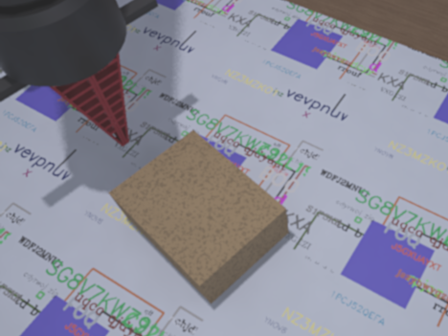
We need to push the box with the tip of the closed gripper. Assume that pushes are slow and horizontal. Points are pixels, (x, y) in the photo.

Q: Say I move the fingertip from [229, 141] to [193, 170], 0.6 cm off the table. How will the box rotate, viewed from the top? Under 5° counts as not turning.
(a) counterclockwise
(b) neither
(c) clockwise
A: a
